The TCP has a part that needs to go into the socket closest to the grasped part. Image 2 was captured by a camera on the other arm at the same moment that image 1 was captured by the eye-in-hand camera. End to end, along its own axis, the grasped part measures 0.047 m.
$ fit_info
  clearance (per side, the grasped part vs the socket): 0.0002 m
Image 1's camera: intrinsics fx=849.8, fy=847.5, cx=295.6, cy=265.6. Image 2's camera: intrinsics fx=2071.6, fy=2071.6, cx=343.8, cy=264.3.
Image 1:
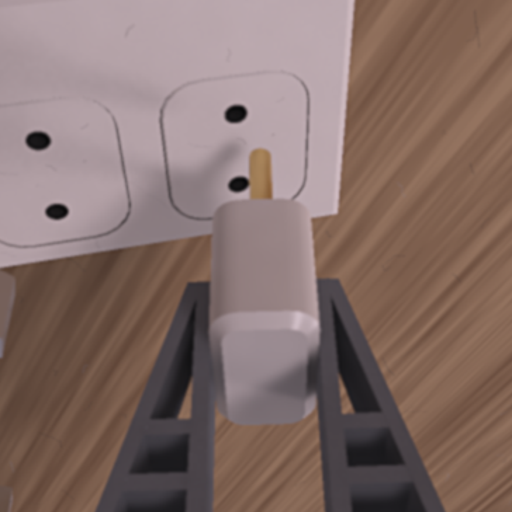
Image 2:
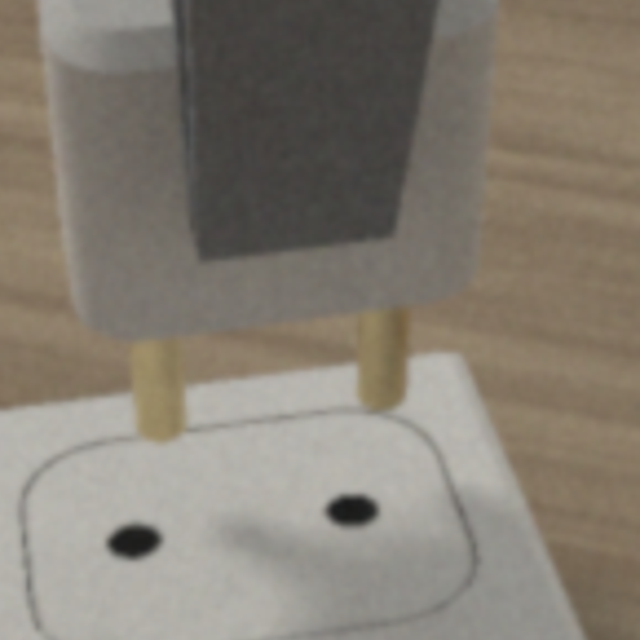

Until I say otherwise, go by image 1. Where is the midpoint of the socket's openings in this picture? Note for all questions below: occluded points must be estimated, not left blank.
(237, 150)
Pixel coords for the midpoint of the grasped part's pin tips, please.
(261, 190)
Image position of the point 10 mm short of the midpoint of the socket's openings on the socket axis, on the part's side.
(247, 182)
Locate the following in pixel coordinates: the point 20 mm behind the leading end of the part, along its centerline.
(262, 262)
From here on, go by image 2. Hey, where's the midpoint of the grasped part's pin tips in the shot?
(272, 412)
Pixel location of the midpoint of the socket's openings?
(244, 525)
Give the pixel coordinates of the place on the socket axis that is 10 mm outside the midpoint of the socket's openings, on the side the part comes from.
(238, 432)
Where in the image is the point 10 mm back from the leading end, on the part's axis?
(271, 329)
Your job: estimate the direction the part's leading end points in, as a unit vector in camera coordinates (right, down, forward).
[-0.01, 0.73, 0.68]
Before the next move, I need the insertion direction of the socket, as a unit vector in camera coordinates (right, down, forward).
[0.02, 0.85, 0.53]
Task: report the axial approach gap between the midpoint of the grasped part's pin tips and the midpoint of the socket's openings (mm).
9.4
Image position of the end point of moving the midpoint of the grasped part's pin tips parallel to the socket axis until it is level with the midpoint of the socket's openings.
(277, 499)
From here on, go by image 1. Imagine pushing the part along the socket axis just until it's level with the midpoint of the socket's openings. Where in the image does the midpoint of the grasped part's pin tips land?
(251, 160)
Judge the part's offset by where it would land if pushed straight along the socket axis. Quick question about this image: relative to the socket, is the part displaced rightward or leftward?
It's displaced rightward.
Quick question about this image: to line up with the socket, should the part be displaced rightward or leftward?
It should be displaced leftward.
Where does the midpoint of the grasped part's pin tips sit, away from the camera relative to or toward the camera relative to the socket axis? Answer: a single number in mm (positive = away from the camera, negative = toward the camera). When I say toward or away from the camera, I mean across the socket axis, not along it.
3.9
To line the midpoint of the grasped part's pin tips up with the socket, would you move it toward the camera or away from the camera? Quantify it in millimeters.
3.9 mm toward
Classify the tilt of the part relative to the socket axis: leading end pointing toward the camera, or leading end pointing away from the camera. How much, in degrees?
2 degrees away
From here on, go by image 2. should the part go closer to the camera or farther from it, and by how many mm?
closer to the camera, 3.3 mm
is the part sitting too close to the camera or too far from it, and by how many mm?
too far from the camera, 3.3 mm
